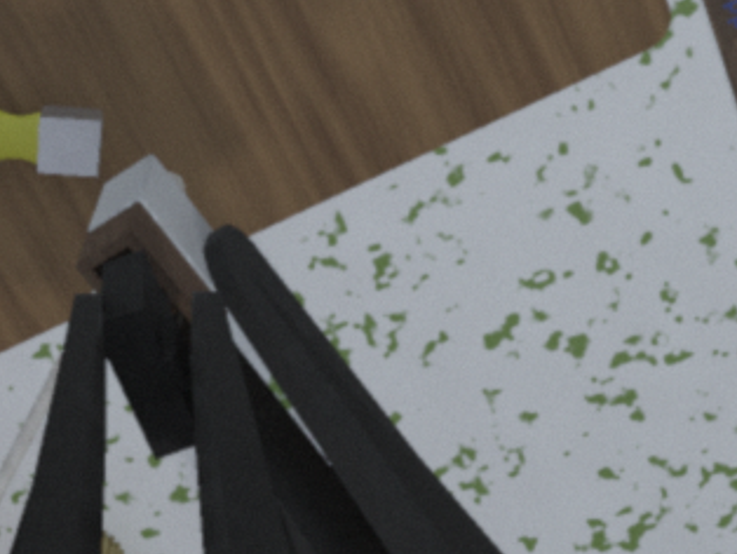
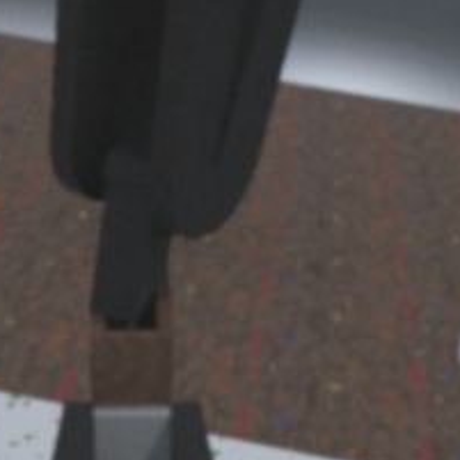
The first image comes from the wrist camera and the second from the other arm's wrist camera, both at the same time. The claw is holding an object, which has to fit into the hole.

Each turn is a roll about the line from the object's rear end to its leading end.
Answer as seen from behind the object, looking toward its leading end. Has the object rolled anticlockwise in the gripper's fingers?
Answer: yes
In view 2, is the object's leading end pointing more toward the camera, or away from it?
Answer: away
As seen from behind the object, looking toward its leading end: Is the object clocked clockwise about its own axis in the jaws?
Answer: no
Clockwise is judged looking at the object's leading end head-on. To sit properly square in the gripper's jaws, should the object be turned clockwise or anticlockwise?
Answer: anticlockwise
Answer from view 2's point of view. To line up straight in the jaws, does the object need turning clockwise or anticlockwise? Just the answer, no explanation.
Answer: clockwise
